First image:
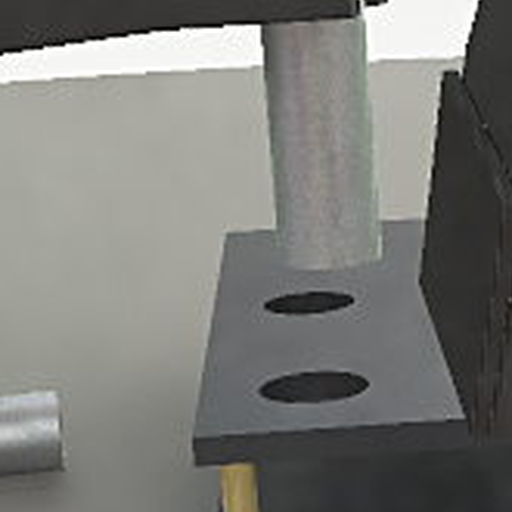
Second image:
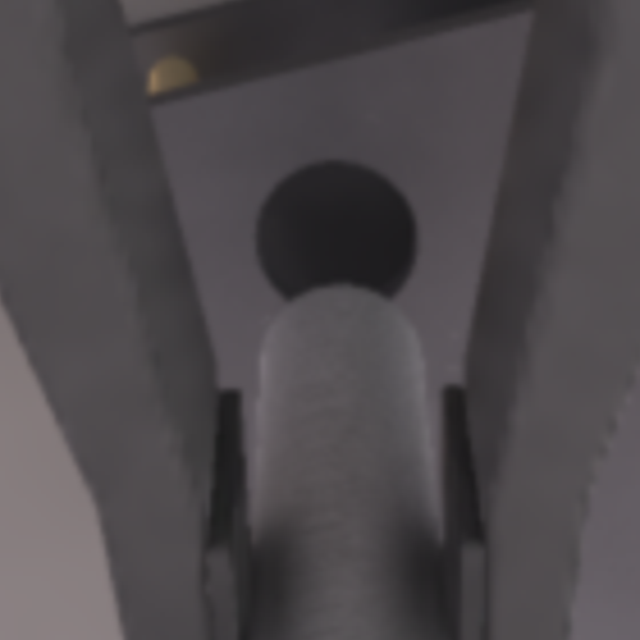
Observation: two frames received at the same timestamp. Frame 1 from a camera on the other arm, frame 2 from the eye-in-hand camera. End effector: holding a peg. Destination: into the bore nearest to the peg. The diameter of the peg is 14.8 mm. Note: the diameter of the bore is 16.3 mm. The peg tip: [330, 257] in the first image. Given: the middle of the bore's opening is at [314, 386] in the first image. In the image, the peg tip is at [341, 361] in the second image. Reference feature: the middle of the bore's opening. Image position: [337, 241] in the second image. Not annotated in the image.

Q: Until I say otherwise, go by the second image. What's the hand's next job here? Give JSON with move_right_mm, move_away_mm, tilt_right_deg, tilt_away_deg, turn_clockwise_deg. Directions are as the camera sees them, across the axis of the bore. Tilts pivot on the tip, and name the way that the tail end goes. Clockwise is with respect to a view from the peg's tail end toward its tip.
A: {"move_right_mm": -0.1, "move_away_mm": -3.9, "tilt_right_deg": 0, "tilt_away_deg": 0, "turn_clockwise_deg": 0}
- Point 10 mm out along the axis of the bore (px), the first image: [309, 321]
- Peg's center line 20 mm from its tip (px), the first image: [320, 119]
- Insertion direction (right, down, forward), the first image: [0.09, 0.95, 0.30]
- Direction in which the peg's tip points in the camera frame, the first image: [0.09, 0.95, 0.30]
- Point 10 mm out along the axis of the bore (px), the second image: [338, 281]
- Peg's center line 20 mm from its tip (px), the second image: [344, 464]
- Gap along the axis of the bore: 19.3 mm
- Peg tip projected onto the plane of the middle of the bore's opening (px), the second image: [339, 278]
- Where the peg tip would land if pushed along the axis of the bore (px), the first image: [339, 386]
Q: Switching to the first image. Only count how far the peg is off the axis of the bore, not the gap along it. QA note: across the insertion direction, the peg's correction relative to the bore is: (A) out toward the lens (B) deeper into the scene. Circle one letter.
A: B
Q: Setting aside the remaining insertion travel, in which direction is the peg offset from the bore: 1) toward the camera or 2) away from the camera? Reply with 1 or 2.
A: 1
